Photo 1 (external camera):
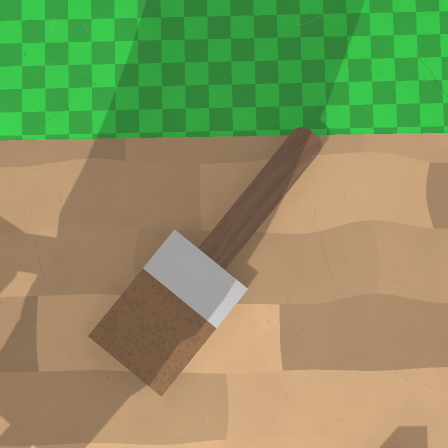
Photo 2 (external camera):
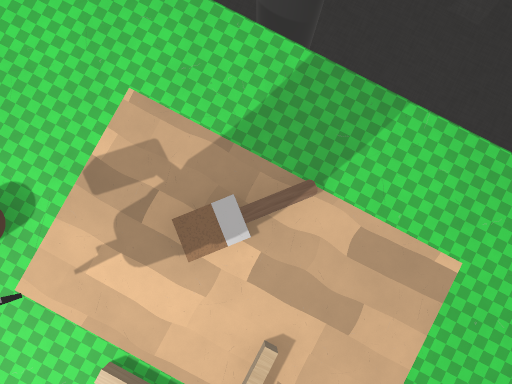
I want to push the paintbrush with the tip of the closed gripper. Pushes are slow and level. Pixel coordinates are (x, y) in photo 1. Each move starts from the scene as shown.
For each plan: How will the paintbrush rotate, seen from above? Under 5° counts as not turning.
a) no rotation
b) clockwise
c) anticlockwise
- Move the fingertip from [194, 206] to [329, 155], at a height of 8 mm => b
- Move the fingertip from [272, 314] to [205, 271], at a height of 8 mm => a
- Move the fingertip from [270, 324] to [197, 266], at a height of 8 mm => a
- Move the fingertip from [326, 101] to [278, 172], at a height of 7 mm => a
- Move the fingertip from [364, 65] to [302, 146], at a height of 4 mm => a
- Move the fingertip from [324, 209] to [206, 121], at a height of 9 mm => c
